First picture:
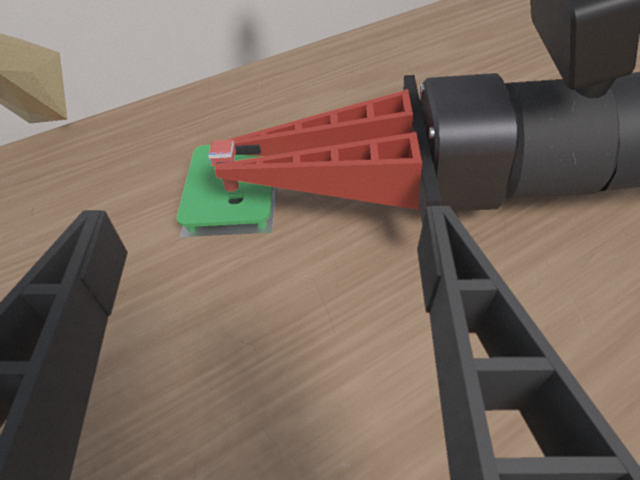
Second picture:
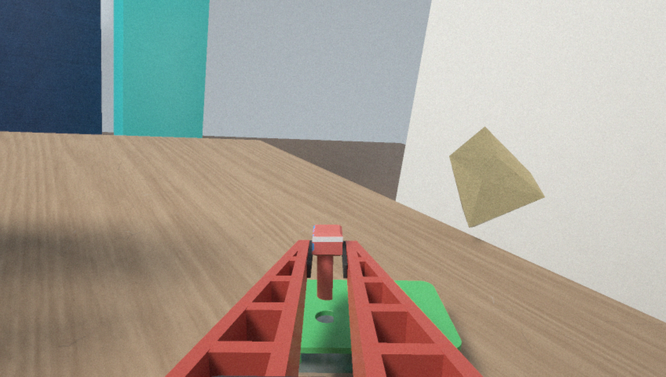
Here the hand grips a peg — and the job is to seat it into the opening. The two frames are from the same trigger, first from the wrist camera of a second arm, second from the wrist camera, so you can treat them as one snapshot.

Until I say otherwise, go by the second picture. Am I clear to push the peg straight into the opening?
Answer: Yes. It's lined up and straight, so guide it straight in.
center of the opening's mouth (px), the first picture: [235, 198]
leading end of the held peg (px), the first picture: [231, 186]
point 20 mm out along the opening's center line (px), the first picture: [227, 171]
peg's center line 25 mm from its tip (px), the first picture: [221, 149]
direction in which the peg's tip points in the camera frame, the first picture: [0.08, 0.66, 0.75]
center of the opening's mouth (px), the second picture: [326, 316]
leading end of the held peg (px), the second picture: [326, 295]
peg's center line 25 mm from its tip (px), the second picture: [327, 234]
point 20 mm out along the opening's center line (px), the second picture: [327, 269]
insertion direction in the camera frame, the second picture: [-0.01, 0.97, 0.25]
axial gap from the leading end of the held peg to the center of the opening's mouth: 9.2 mm
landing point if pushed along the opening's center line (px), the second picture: [326, 316]
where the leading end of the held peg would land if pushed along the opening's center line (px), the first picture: [235, 198]
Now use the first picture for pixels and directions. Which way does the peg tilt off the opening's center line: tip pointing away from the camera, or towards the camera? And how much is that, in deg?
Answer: 0°
